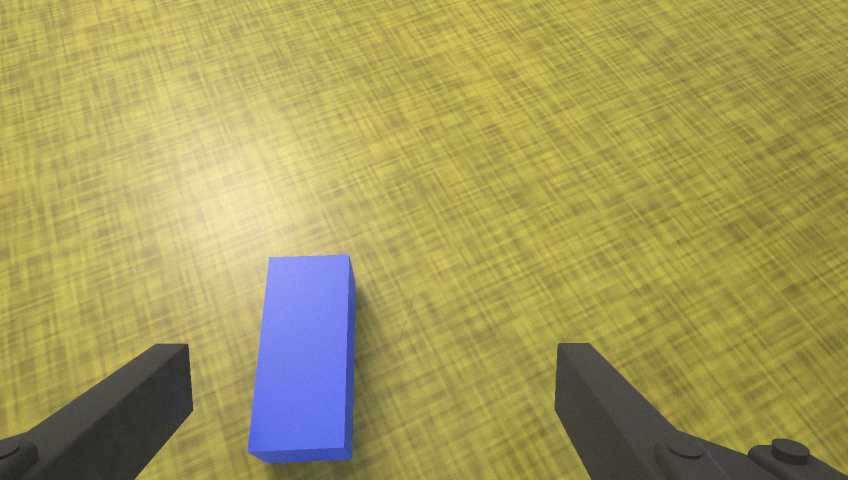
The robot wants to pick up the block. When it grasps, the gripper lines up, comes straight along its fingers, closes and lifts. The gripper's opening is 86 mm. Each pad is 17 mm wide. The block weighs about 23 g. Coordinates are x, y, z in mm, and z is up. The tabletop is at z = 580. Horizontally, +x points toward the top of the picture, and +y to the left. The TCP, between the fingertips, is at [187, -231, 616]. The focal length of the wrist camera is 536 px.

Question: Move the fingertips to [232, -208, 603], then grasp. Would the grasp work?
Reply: Yes

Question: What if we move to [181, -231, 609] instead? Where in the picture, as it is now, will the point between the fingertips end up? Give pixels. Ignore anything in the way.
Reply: [374, 411]
